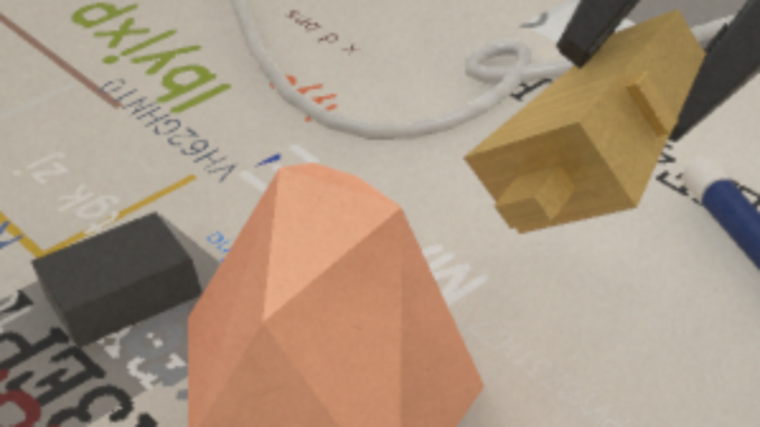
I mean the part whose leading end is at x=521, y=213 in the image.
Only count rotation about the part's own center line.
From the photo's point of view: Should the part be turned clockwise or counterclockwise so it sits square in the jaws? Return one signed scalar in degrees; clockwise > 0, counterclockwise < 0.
-26
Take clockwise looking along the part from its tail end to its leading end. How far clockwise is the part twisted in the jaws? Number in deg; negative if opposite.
-26
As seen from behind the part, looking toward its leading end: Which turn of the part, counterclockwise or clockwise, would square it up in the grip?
Clockwise
